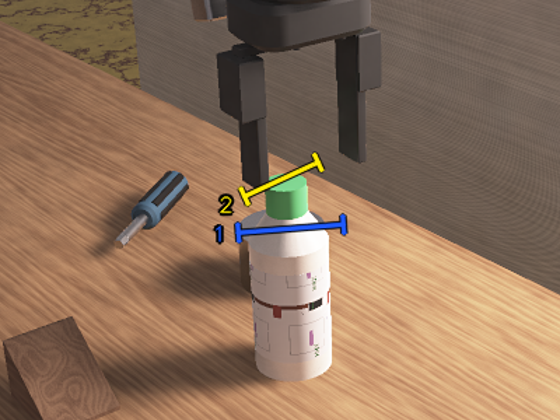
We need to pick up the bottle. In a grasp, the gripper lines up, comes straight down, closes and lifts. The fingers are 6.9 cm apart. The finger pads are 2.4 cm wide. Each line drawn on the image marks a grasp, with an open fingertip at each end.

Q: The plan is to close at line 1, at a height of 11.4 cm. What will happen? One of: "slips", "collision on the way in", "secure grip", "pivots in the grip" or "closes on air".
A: slips
